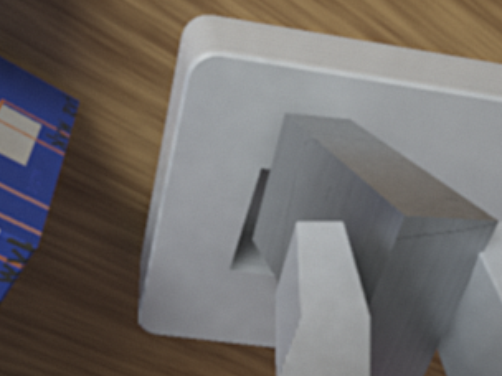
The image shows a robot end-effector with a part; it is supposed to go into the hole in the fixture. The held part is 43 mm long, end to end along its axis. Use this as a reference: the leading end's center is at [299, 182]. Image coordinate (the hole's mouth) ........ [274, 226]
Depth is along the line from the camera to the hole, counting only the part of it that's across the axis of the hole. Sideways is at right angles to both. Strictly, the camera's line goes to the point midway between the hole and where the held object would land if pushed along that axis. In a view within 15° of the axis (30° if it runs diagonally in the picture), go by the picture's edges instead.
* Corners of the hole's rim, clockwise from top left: [261, 168], [325, 177], [286, 276], [229, 269]
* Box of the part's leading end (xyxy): [252, 112, 350, 242]
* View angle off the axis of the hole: 38 deg
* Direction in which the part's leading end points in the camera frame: [-0.16, -0.48, 0.86]
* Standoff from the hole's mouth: 3.2 mm
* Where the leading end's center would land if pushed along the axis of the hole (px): [296, 174]

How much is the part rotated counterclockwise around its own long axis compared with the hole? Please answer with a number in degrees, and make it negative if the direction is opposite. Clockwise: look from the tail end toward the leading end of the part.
0

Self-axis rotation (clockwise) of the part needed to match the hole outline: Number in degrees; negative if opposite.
0

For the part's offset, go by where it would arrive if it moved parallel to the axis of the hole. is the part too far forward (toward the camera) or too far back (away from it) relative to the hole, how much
too far forward, 11.9 mm

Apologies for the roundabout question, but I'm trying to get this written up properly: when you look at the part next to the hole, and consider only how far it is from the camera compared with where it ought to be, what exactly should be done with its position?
Move it farther from the camera

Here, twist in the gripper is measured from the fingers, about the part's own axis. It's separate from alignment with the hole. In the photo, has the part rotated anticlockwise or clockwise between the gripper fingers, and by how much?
It has rotated 8° clockwise between the fingers.

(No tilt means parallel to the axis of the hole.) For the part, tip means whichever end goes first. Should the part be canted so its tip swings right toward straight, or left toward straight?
Right

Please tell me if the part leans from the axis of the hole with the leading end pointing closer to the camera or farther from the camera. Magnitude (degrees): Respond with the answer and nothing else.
3 deg farther

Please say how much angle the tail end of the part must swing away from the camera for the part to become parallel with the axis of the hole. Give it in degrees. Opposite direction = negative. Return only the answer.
3
